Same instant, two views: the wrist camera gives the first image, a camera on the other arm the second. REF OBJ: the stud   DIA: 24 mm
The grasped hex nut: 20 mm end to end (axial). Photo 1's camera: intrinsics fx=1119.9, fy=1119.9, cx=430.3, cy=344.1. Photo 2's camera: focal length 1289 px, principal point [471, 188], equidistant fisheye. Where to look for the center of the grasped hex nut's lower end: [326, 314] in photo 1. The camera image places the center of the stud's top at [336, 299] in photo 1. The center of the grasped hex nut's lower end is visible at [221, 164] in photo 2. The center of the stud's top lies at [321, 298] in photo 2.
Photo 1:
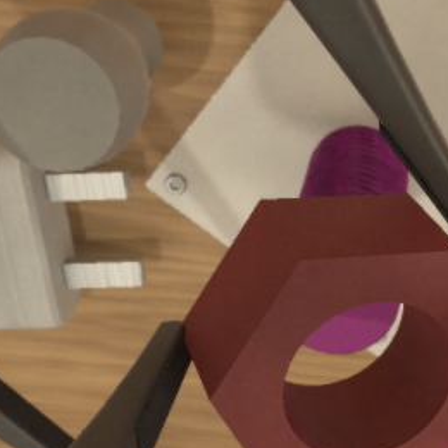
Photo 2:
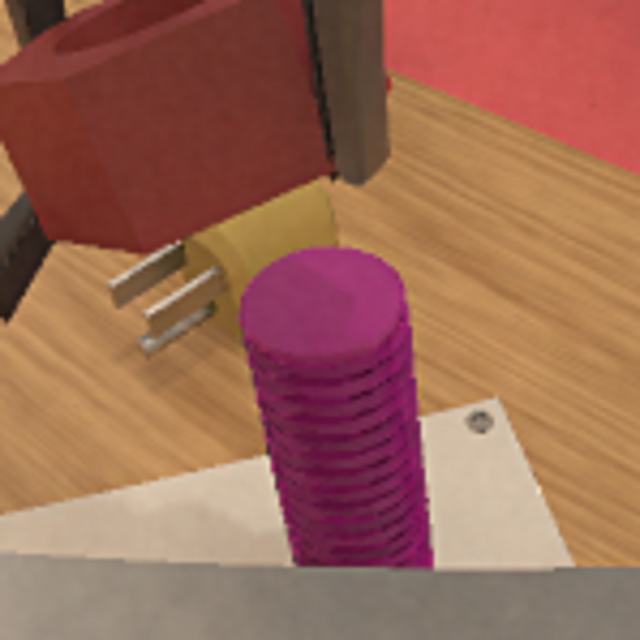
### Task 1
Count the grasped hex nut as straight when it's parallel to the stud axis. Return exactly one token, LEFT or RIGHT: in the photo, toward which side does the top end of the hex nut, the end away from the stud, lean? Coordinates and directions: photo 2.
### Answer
LEFT

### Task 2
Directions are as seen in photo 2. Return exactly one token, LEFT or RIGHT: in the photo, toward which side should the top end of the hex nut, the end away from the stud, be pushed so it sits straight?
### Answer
RIGHT

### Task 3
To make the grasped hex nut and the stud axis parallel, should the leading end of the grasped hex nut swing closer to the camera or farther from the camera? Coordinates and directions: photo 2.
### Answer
Farther

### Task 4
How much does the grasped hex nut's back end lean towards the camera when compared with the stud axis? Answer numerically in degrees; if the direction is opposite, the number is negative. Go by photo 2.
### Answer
-18

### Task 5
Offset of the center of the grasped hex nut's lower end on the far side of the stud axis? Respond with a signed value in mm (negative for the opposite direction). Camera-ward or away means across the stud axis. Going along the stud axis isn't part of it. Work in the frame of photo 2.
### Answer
-8

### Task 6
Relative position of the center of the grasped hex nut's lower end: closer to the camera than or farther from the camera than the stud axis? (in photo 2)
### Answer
Closer
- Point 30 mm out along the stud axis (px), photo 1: [321, 382]
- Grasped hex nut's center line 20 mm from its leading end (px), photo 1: [370, 381]
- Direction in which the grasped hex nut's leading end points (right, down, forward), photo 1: [-0.37, -0.48, 0.79]
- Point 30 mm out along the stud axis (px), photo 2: [295, 118]
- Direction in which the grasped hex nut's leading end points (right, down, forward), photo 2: [0.32, 0.87, 0.38]
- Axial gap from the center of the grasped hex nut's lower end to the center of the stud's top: 31 mm
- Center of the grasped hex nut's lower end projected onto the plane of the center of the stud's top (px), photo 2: [258, 348]
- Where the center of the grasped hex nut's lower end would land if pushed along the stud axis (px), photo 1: [341, 237]
